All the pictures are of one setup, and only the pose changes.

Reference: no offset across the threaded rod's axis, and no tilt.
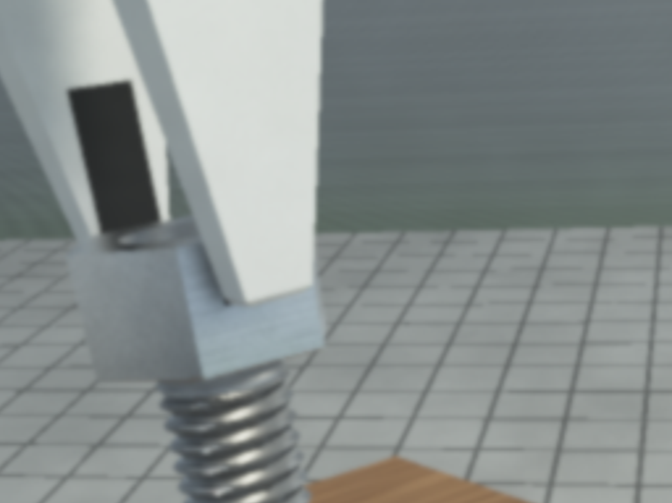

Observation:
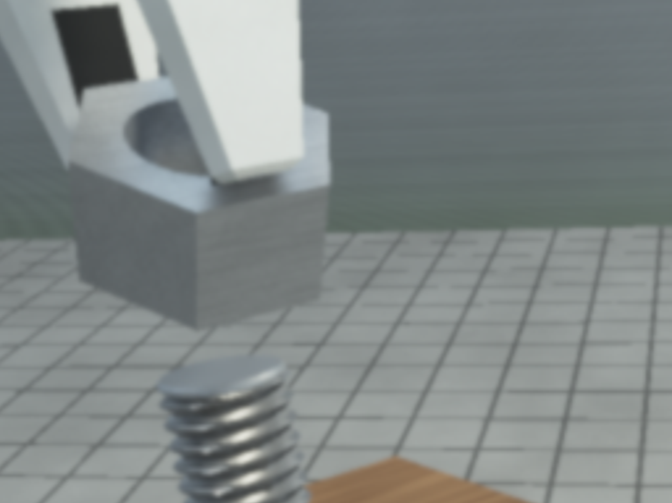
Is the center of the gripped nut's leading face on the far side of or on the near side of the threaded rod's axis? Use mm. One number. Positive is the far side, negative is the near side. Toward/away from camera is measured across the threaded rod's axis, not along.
-3

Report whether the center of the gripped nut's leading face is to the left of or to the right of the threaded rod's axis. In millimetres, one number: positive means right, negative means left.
1

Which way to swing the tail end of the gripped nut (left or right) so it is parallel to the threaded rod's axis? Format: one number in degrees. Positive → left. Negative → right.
9.9

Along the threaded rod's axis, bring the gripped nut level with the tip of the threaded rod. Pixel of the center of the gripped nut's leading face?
[228, 372]

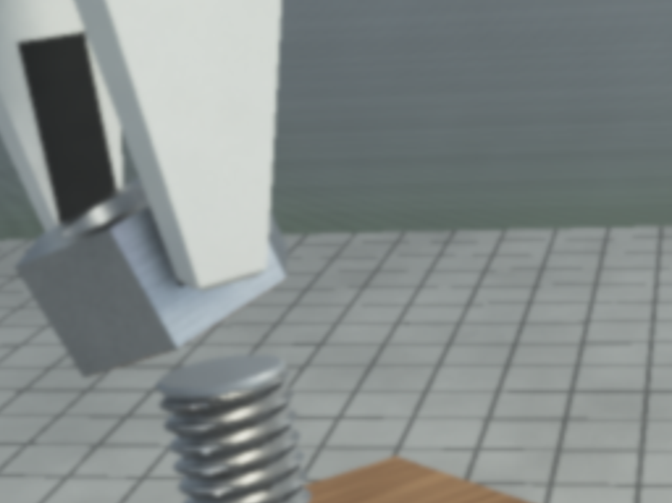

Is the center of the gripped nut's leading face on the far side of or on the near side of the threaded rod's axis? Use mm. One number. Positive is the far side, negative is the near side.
3

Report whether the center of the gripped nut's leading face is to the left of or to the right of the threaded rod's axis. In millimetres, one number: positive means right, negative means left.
-3

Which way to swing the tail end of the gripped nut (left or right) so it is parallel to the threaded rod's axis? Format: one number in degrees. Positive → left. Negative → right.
-17.7

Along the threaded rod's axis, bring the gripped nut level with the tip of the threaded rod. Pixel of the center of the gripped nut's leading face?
[201, 370]

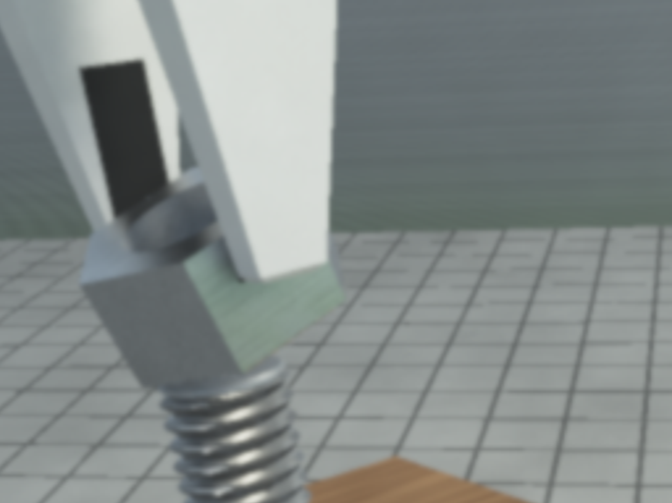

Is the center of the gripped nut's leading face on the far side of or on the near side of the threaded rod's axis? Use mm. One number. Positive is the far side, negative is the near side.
3

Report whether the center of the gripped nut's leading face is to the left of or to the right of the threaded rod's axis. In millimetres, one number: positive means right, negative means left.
6

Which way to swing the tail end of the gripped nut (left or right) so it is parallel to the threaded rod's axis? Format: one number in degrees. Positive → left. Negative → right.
-16.5

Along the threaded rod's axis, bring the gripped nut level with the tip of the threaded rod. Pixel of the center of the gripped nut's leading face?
[251, 361]

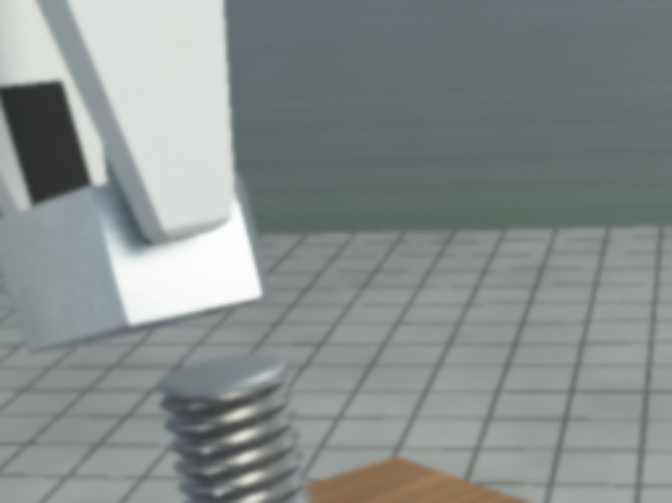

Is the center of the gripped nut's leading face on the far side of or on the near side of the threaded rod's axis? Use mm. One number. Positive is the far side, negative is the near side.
-4

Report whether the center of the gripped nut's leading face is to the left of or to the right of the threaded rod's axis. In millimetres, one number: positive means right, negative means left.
-9

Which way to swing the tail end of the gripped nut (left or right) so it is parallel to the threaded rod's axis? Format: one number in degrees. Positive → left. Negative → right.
-3.6

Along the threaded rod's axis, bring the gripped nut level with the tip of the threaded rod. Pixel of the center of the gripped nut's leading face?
[170, 385]

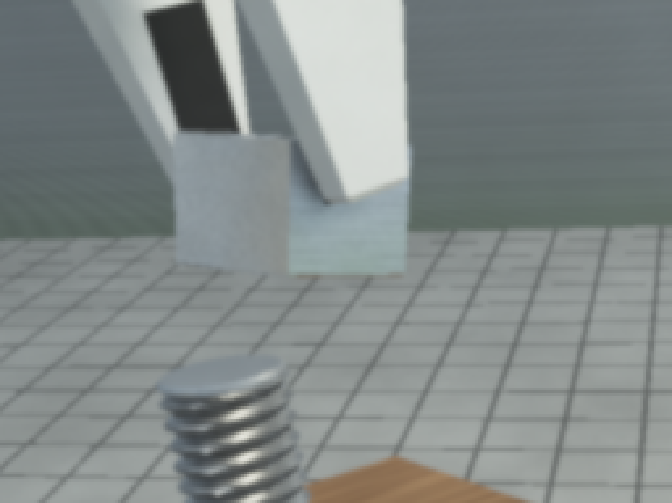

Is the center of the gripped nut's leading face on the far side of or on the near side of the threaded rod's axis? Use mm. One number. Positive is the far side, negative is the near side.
7

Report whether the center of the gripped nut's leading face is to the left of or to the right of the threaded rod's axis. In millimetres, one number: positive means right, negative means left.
16

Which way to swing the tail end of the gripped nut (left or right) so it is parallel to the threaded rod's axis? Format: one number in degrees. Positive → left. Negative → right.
10.9

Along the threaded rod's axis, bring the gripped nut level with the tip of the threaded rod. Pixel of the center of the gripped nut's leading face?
[308, 347]

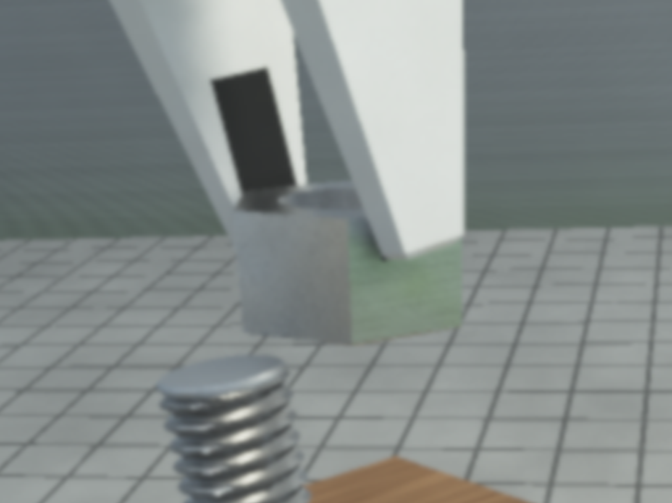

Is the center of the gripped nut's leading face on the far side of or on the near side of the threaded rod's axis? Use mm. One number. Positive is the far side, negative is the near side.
11

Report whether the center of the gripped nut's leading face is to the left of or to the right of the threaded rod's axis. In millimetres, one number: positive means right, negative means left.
25

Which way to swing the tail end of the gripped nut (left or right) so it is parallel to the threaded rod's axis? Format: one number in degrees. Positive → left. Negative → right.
6.3

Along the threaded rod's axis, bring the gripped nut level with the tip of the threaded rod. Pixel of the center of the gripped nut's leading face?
[355, 335]

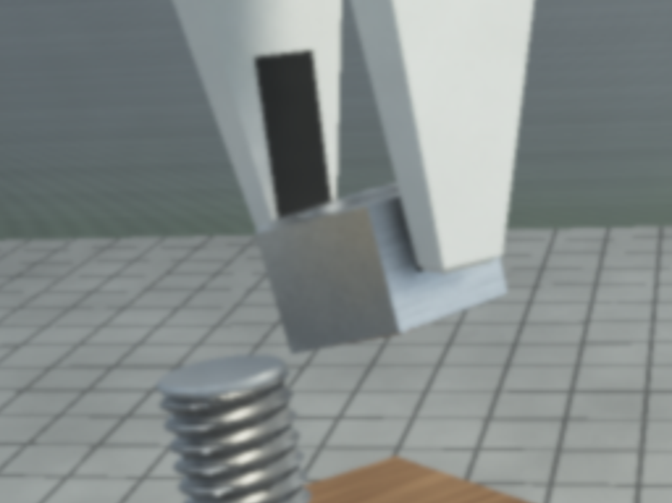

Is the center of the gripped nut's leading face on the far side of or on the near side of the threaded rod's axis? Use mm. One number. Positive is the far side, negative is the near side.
5

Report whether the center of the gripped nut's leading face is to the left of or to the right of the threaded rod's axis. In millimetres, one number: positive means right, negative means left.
33

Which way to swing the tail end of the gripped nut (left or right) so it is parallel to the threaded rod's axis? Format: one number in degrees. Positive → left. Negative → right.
-7.0

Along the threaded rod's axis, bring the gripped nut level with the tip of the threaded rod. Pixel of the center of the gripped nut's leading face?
[399, 336]
